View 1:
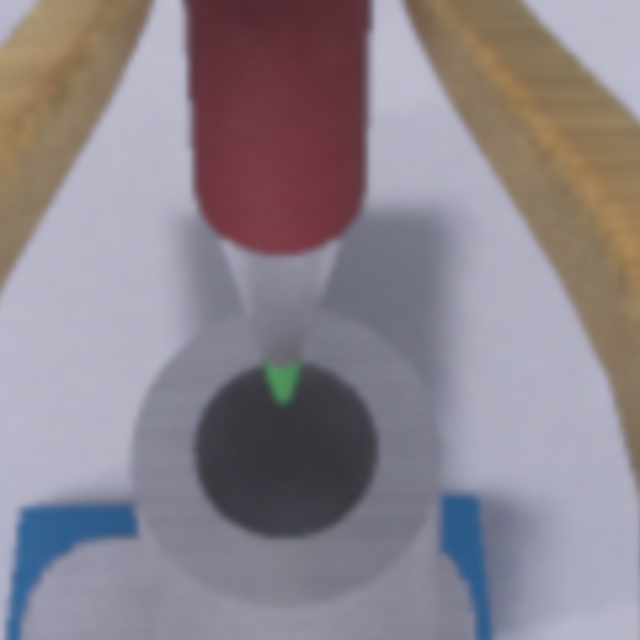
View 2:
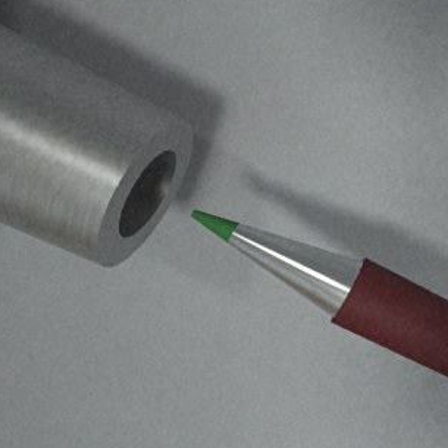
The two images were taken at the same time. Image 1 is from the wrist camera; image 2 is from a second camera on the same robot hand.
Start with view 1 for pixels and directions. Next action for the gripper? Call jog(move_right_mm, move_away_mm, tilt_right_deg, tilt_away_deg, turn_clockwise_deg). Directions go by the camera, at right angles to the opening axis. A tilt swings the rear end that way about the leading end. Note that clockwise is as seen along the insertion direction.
jog(-0.1, -0.7, -2, 0, 0)
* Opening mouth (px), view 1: (285, 446)
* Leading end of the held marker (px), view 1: (283, 394)
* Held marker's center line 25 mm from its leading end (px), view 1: (281, 248)
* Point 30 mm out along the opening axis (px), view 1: (275, 278)
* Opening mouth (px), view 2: (148, 194)
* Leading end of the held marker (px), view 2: (193, 212)
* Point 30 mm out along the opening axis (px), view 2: (289, 260)
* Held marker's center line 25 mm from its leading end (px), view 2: (305, 268)
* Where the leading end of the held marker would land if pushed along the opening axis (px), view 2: (150, 192)
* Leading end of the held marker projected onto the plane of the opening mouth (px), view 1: (285, 440)
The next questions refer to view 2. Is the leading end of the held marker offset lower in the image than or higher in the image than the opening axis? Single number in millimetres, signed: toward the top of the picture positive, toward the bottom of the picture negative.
0.4
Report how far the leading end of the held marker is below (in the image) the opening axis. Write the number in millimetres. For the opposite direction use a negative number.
-0.4
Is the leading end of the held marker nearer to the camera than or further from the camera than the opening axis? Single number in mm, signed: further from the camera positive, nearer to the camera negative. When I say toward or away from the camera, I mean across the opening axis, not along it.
0.6
